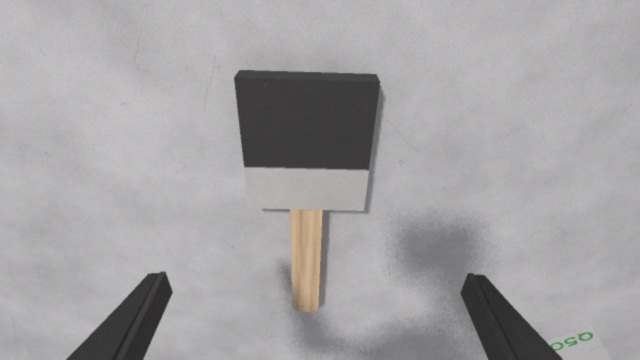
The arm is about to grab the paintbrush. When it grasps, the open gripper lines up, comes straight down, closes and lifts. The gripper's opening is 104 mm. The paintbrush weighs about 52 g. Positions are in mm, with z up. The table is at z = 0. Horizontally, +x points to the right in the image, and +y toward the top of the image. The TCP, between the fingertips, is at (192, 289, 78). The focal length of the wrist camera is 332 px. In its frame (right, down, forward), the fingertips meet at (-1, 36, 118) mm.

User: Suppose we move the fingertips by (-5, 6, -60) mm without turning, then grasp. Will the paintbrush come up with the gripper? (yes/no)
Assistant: no
